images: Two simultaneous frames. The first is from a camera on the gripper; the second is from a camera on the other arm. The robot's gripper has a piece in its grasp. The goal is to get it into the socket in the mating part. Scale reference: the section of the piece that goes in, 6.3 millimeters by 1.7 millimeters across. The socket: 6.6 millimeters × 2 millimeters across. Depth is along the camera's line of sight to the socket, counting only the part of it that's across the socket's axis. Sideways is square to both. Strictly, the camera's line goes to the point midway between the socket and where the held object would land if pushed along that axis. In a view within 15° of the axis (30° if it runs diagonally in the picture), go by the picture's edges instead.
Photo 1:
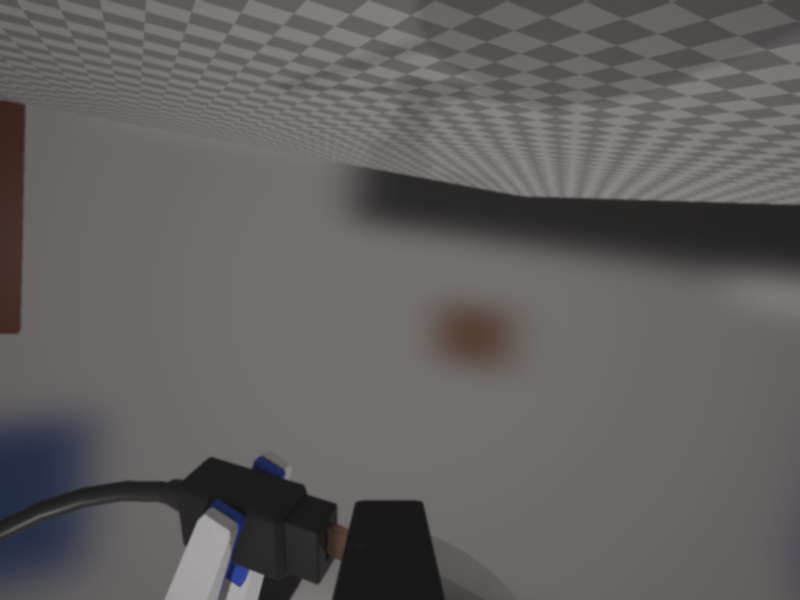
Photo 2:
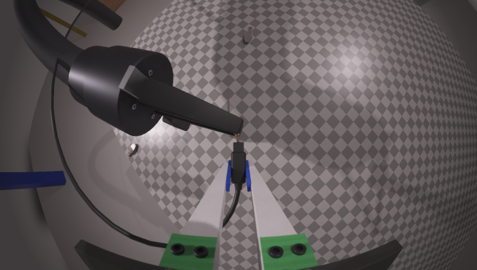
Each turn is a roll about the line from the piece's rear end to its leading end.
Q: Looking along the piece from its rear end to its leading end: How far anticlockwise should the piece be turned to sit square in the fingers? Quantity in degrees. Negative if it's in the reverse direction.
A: 4.5
